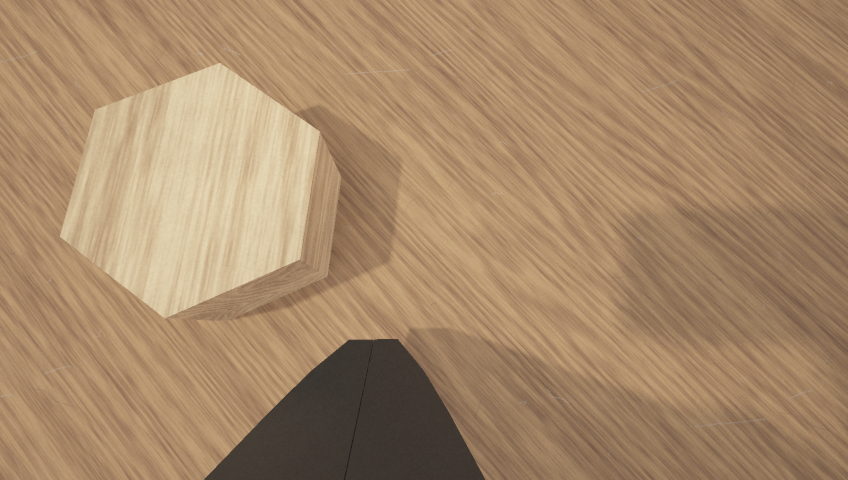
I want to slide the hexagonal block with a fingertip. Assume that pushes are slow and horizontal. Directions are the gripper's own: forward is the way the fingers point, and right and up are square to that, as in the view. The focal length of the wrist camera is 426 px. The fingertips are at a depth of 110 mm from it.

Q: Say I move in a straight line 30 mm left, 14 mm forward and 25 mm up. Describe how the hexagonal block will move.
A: It slides along with almost no turn.

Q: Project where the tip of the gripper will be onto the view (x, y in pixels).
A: (265, 248)

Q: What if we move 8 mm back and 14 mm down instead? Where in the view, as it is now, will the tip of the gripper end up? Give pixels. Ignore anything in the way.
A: (373, 424)

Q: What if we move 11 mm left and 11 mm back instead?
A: (321, 385)
